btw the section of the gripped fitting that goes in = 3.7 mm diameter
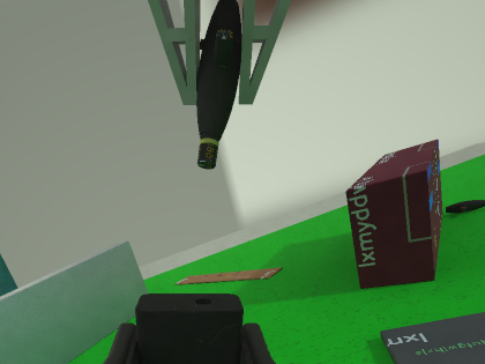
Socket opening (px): [203, 301]
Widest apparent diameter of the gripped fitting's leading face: 19 px
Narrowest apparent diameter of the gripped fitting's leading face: 7 px
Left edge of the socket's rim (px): [195, 301]
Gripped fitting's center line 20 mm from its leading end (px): [220, 60]
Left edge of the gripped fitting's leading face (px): [197, 164]
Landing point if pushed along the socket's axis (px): [203, 308]
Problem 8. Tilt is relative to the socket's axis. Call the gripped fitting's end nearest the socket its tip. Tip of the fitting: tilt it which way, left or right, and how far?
7° to the right
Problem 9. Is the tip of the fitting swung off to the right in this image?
No.
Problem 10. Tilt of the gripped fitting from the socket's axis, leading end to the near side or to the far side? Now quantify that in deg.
21° to the near side
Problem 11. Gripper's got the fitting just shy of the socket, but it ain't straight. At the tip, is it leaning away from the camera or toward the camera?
Toward
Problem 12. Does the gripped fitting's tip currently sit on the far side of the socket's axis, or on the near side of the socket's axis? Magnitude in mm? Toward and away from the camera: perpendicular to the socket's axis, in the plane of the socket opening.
5.6 mm to the near side
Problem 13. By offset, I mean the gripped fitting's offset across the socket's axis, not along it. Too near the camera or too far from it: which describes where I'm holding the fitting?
Too near the camera.
